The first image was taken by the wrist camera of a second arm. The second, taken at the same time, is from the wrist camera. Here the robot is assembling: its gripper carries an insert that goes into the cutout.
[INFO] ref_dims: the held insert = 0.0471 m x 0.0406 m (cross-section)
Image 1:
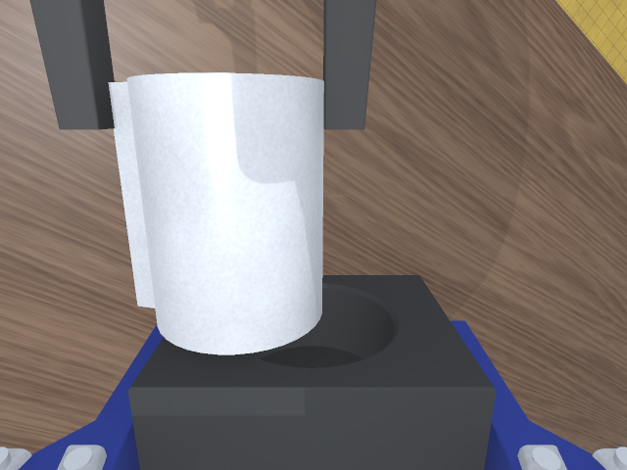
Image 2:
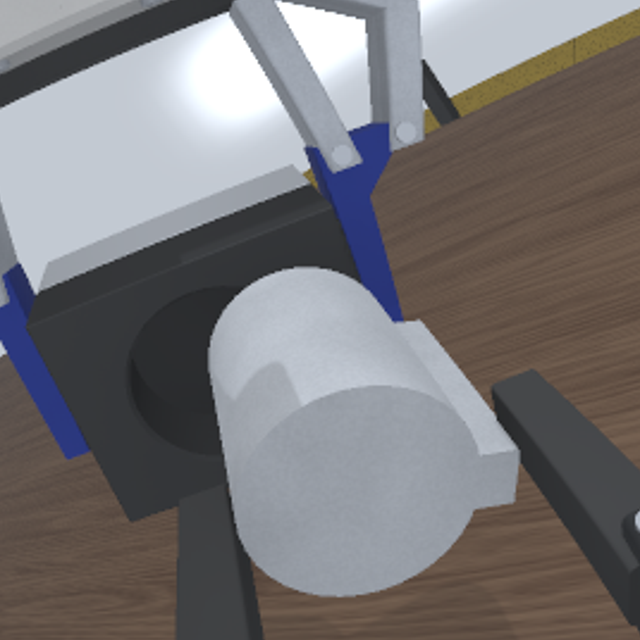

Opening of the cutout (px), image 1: [312, 316]
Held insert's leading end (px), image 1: [242, 309]
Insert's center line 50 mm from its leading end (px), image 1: [230, 101]
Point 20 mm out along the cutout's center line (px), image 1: [312, 241]
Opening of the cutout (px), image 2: [223, 378]
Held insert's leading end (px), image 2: [302, 356]
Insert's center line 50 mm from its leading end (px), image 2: [356, 485]
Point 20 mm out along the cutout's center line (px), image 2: [233, 423]
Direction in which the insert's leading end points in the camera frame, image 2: [0.00, -0.48, 0.88]
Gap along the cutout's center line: 1.7 mm
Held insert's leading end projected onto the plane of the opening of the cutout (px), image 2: [300, 353]
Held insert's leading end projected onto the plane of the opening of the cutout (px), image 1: [242, 315]

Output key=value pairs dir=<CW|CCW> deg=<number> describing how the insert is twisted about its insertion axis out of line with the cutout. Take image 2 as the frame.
dir=CW deg=15

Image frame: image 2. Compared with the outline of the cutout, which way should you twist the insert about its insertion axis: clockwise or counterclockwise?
Twist it counterclockwise.

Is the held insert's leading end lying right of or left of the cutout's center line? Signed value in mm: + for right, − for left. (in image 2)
17.7

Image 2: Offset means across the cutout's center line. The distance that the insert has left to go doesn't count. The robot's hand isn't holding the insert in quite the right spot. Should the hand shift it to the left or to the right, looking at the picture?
It should shift it to the left.

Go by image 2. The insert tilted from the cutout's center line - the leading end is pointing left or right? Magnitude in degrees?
0 deg
